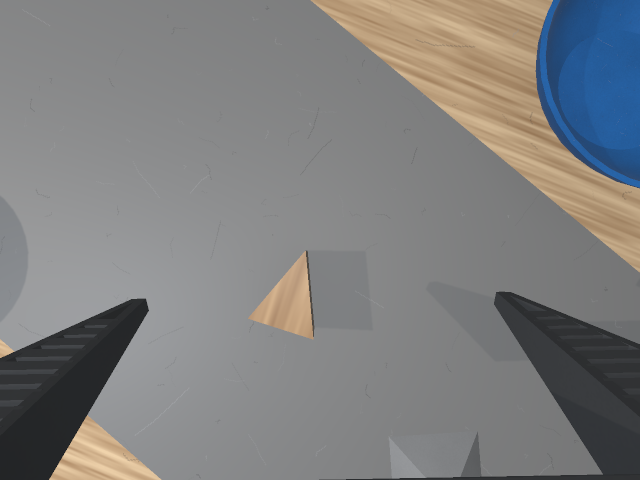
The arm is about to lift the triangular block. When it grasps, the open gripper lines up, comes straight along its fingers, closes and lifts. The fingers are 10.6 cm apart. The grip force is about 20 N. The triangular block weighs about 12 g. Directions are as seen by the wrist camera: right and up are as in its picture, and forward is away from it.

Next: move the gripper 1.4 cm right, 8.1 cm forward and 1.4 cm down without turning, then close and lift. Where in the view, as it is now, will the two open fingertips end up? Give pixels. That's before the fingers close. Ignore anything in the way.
[248, 303] and [447, 300]

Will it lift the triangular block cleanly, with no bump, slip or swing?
Yes
